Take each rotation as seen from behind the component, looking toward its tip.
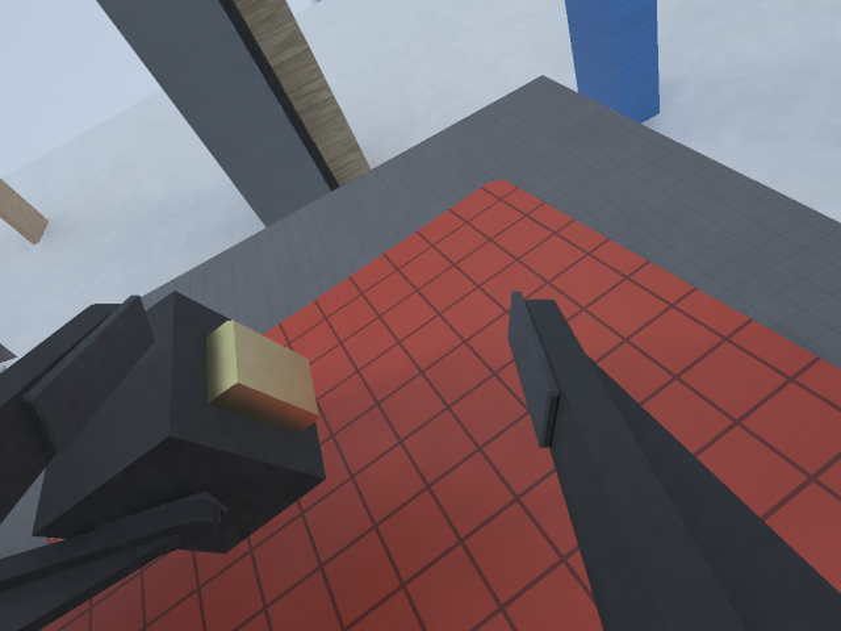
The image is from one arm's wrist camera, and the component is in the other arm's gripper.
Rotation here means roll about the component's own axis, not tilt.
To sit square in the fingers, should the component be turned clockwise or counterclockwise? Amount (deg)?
counterclockwise, 7 deg

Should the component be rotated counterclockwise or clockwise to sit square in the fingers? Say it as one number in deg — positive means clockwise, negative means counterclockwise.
-7
